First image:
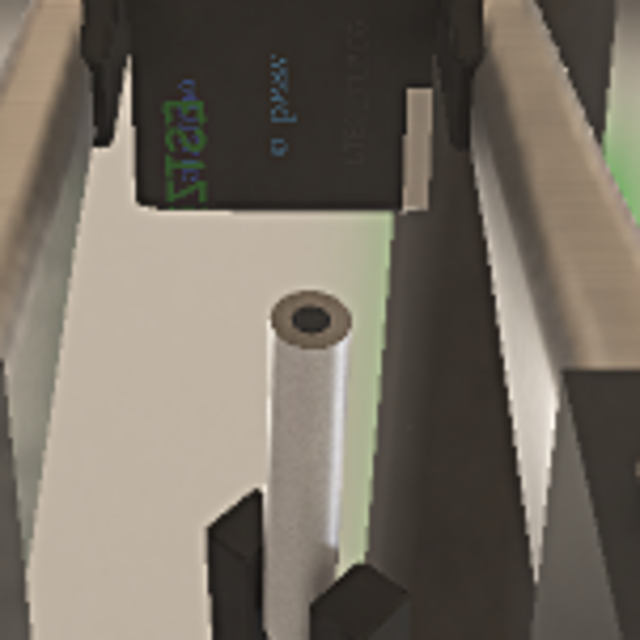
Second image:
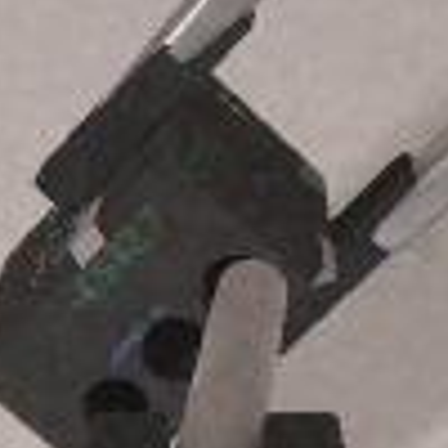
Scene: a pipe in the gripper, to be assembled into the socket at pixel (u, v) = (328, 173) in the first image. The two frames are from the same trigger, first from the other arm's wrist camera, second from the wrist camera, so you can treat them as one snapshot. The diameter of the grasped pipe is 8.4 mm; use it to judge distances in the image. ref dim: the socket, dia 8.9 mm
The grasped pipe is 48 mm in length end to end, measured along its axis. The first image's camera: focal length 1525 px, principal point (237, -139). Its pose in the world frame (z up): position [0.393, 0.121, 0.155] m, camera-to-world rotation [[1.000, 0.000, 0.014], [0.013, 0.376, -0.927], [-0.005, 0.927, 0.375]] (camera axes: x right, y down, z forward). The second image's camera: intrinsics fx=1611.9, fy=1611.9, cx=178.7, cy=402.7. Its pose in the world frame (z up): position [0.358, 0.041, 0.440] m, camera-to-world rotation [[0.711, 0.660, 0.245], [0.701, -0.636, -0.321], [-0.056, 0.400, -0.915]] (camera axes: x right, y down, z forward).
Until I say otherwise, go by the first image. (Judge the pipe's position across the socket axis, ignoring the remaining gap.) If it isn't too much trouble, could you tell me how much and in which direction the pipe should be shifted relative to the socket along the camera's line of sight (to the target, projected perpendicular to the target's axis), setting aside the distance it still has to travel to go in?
4.9 mm away from the camera

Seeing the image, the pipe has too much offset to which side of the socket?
The left

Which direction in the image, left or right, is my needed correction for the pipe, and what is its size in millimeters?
Right, 1.6 mm

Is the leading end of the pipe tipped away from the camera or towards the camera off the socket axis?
towards

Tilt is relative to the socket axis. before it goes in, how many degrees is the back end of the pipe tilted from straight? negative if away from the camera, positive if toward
-5°

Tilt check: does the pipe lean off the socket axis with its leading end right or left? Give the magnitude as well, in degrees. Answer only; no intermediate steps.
1° right

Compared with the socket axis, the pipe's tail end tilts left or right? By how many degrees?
1° left

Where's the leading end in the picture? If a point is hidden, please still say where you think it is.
(311, 319)

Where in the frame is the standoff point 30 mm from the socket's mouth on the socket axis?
(324, 404)

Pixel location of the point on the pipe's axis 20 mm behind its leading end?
(305, 456)

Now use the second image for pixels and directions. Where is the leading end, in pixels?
(252, 292)

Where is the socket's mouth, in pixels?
(236, 288)

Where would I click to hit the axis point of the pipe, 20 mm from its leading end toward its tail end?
(236, 365)

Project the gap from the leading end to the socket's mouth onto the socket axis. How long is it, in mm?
14.5 mm

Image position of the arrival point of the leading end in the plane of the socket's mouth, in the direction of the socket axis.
(252, 253)

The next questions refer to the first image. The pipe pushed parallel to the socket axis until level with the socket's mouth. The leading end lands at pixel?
(312, 201)

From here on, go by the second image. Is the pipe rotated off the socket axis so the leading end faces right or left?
right
